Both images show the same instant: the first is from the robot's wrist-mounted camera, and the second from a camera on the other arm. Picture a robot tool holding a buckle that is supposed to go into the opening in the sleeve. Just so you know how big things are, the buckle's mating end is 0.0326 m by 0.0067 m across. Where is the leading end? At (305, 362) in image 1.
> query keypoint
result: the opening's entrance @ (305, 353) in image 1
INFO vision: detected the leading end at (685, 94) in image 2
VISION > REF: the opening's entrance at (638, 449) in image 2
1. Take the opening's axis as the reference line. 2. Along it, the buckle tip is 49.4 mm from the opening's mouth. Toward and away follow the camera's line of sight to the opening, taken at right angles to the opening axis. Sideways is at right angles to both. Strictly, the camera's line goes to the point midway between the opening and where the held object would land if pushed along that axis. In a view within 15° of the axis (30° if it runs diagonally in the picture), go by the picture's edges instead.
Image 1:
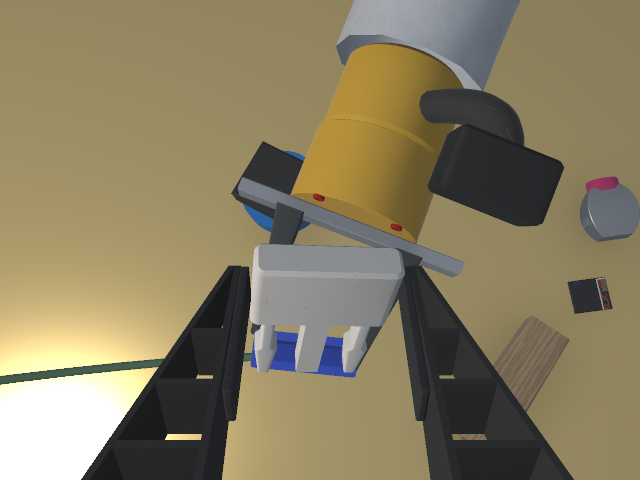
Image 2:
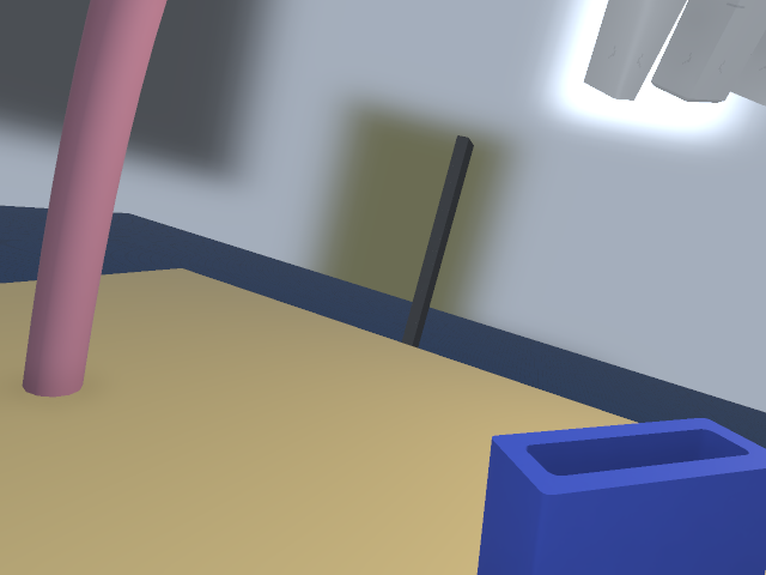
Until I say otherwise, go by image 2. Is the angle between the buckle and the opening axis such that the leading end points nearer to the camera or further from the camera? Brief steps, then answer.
If it were straight, the buckle would be seen about 100° from end-on
It's seen about 80° from end-on
Its rear end leans 100 - 80 = 20° nearer to the camera, so its leading end points further from the camera
=> further

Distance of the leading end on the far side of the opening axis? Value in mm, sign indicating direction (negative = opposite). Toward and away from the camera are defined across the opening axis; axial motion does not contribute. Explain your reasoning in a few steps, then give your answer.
Leading end at (685, 94), opening at (638, 449)
Gap along the axis ≈ 49.4 mm
Pushed straight in, it lands at (627, 435)
Its miss has a component of 11.4 px further from the camera
Scale that way ≈ 2.83 px/mm
Offset = 11.4 / 2.83 = 4.0 mm
=> 4.0

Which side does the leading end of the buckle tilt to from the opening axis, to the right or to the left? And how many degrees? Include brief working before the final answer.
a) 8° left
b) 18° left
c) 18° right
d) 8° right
Leading end at (685, 94)
10 mm back along its center line: (728, 9)
If it were straight, that would be at (698, 12)
The difference has a component of 29.9 px to the right
At about 9.62 px/mm, that's 29.9 / 9.62 = 3.1 mm
Its rear end leans asin(3.1 / 10) = 18° that way, so its leading end points to the left
=> b

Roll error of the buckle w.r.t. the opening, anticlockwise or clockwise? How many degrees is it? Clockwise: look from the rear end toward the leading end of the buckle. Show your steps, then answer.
Across its leading end, its midline runs from (666, 86) to (704, 103)
Matched to the opening, that would run from (668, 86) to (702, 103)
So it's rolled about 7° anticlockwise
=> anticlockwise, 7°

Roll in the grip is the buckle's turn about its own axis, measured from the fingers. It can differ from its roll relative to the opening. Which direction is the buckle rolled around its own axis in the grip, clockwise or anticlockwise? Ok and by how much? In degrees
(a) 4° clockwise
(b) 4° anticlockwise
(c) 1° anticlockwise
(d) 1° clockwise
b
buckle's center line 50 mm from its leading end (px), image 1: (329, 265)
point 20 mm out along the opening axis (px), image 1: (307, 352)
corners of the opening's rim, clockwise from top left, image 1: (262, 338), (349, 347), (347, 368), (260, 359)
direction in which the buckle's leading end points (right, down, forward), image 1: [-0.13, 0.62, 0.77]
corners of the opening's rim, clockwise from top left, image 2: (521, 445), (707, 428), (754, 454), (552, 476)
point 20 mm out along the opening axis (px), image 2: (662, 316)
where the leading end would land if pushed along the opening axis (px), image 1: (299, 363)

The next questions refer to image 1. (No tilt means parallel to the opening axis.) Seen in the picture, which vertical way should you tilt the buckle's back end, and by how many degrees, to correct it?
Down, 27°

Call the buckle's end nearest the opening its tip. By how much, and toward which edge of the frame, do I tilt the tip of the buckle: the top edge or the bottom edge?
27° toward the top edge

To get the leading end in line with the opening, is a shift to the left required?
no
